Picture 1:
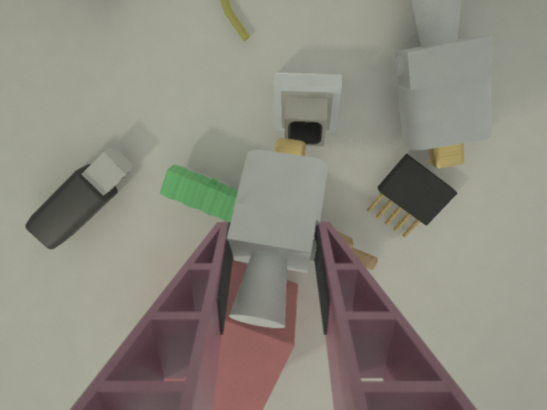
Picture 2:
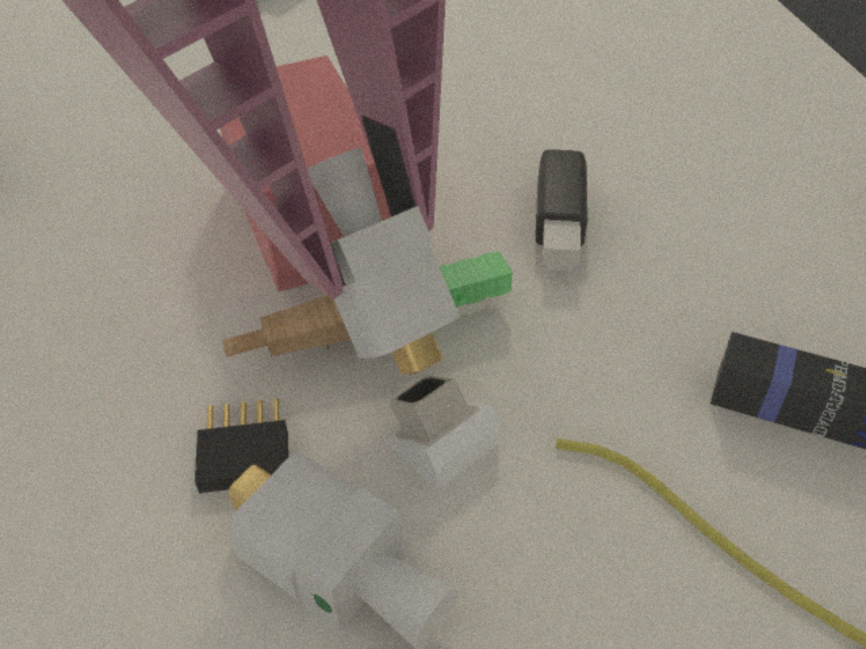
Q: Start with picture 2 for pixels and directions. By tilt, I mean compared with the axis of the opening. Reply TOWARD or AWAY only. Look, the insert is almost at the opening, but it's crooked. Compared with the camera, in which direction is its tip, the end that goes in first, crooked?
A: TOWARD

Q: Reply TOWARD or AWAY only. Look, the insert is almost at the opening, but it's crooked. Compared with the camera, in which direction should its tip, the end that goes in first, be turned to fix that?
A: AWAY

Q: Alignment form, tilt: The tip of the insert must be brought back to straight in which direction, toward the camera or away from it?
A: The tip must be brought back 8° away from the camera.

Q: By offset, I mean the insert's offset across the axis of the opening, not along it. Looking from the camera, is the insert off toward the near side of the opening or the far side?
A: Far side

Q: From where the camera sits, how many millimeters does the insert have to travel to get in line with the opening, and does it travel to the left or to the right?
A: 3.3 mm, to the left

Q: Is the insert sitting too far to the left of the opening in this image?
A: No

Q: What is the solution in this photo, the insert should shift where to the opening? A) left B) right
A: A

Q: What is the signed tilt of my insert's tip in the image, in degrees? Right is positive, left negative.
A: -3°
